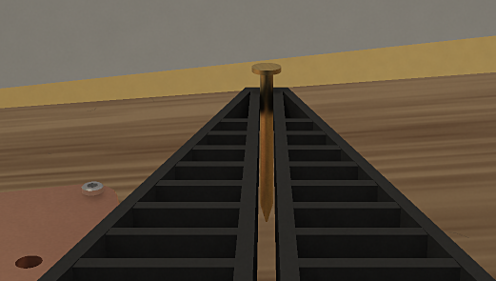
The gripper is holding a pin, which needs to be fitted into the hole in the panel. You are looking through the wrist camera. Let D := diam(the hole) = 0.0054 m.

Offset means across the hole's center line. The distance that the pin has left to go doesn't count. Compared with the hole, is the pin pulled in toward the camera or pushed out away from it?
Pushed out
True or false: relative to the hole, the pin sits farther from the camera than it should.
True
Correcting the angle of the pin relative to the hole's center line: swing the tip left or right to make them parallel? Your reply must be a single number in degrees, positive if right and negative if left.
0
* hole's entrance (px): [28, 261]
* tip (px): [266, 221]
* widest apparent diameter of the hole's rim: 28 px
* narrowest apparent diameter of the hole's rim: 12 px
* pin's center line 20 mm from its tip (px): [266, 134]
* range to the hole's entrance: 18.6 cm
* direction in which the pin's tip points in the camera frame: [0.00, 0.97, 0.26]
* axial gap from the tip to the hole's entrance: 1.6 mm
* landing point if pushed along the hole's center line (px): [266, 228]
